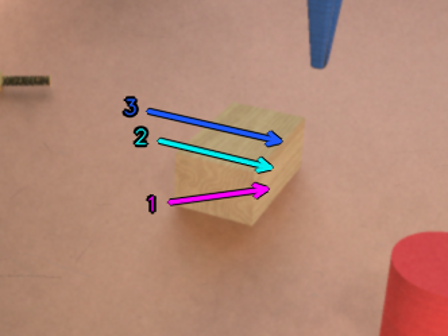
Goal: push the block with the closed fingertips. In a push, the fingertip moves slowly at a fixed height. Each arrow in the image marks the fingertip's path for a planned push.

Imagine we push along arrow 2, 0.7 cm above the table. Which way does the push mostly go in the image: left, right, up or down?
right

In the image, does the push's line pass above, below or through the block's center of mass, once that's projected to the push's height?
Above it

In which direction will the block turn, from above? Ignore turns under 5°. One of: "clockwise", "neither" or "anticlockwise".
clockwise
